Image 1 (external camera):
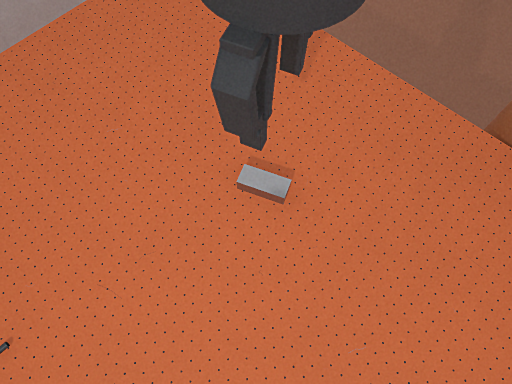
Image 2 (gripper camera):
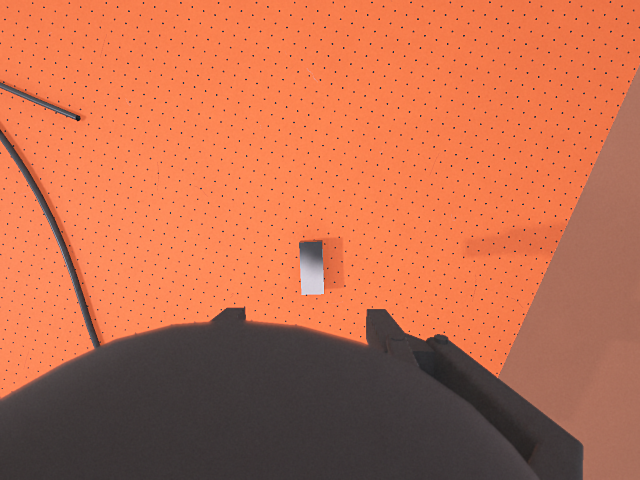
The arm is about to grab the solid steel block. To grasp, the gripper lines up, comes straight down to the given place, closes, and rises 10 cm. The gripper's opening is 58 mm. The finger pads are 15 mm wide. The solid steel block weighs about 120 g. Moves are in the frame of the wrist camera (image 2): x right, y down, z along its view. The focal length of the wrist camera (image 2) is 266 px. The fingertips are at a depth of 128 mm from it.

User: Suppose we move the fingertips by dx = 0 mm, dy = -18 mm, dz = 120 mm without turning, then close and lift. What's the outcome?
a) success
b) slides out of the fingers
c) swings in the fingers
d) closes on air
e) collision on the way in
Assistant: a

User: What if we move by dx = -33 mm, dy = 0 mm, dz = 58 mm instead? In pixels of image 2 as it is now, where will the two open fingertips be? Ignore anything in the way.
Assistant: (222, 296) and (304, 297)

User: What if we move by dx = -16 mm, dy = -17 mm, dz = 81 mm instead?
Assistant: (254, 269) and (328, 269)

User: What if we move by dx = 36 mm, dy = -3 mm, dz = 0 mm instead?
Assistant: (319, 316) and (440, 318)

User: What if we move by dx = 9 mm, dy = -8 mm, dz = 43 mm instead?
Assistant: (277, 289) and (368, 290)
